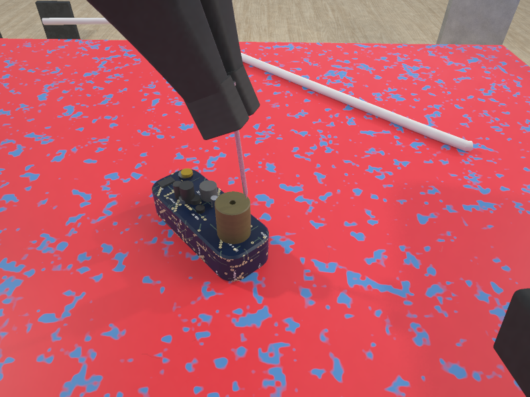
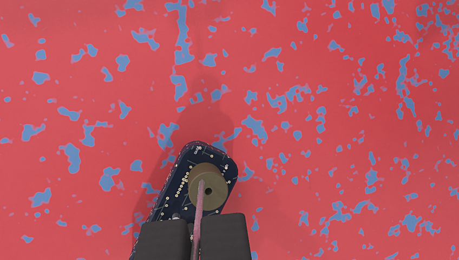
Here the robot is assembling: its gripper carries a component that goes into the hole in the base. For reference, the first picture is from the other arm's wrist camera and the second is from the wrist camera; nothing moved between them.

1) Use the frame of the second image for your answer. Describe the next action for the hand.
Tilt the component's back end 8° to the right and 8° toward the viewer, pivoting on its tip. Move the component 0.10 cm to the right and 0.53 cm away from the viewer. Then push it straight in.

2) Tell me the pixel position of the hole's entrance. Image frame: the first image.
[232, 202]

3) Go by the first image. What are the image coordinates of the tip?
[246, 198]

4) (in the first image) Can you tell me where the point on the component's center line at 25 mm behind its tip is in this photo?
[237, 138]

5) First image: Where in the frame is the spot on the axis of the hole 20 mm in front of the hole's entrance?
[230, 160]

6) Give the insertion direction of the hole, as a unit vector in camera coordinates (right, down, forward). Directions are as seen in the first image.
[-0.02, 0.75, 0.66]

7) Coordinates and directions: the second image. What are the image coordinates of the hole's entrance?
[208, 191]

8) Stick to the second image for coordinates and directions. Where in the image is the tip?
[202, 179]

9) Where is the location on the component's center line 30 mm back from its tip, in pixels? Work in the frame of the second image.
[197, 232]

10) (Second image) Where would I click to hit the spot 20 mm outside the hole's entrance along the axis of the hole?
[215, 213]

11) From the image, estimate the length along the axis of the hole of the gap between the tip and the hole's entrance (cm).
0.16 cm

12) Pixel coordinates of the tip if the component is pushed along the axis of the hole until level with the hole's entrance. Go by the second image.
[201, 178]

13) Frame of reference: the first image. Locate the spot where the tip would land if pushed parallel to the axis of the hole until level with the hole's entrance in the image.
[246, 201]

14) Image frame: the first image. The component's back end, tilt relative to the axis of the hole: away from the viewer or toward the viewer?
away

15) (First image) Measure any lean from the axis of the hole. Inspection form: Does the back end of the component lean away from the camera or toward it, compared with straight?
The back end leans 10° away from the camera.
